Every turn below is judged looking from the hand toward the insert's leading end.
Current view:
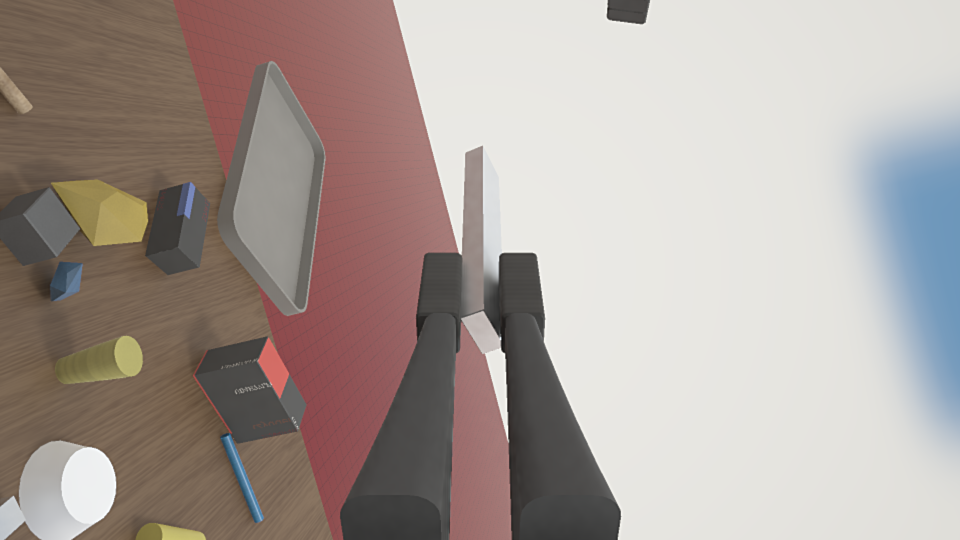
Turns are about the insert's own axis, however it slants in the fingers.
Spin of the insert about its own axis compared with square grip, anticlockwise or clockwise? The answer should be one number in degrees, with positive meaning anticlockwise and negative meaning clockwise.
24
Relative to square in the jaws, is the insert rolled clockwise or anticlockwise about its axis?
anticlockwise
